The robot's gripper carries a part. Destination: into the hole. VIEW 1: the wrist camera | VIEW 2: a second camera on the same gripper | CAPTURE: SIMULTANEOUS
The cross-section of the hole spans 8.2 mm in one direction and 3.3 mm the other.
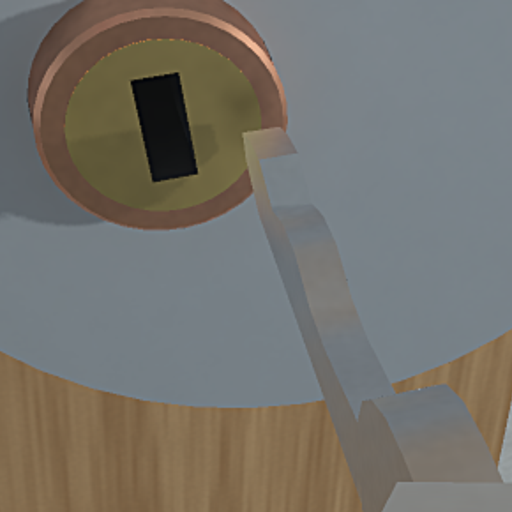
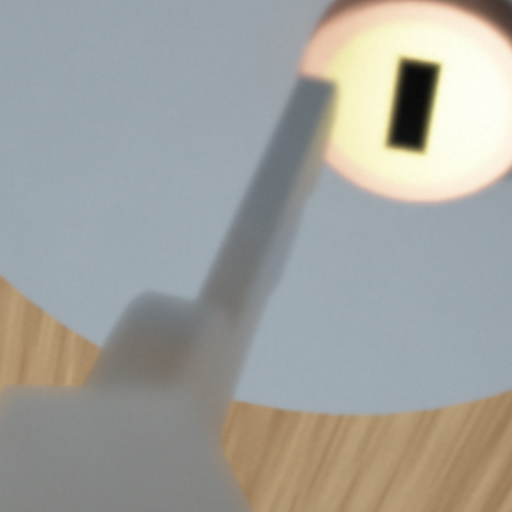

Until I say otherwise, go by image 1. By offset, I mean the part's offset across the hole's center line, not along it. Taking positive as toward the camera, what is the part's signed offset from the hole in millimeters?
-1.7 mm

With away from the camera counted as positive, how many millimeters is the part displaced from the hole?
1.7 mm

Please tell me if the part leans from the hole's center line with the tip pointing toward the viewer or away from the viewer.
toward
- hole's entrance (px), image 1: (165,128)
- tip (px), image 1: (262,143)
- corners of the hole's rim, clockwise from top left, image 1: (129,80), (178,71), (198,173), (152,182)
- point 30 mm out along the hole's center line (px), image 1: (250,405)
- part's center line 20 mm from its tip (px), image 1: (332,326)
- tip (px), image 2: (321,101)
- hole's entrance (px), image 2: (412,106)
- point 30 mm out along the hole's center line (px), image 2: (324,387)
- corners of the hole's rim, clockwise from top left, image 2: (397,53), (444,61), (427,156), (382,148)
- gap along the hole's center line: 2.8 mm
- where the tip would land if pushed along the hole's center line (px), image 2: (329,81)
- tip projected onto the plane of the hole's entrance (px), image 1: (254,123)
